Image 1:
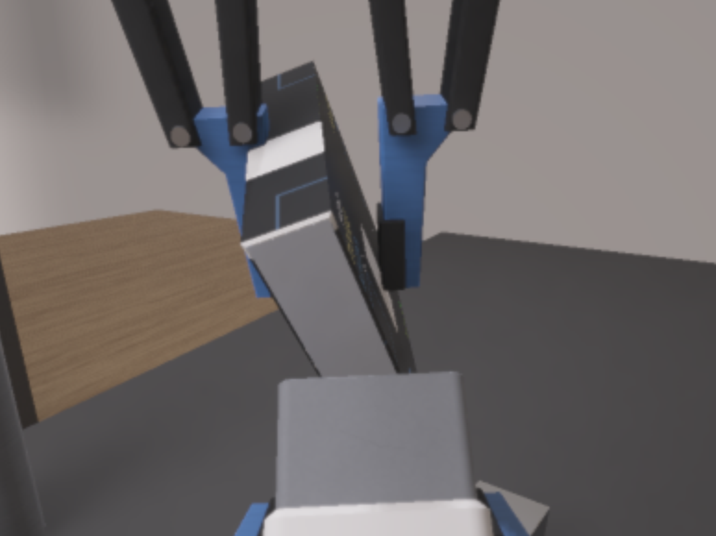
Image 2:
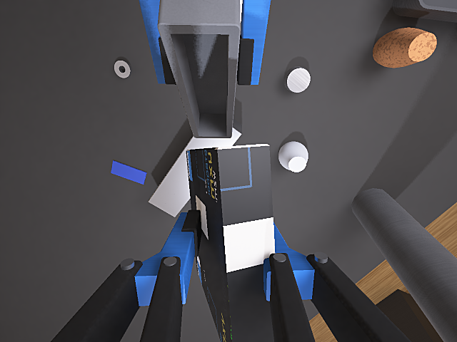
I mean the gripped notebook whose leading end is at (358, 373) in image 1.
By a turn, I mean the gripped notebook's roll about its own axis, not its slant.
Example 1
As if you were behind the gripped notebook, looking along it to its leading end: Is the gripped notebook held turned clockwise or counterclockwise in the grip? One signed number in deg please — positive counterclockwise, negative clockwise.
-16
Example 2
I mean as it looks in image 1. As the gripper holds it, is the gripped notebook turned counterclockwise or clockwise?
Counterclockwise
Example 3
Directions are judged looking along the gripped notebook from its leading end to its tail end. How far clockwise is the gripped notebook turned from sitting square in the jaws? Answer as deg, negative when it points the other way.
-16
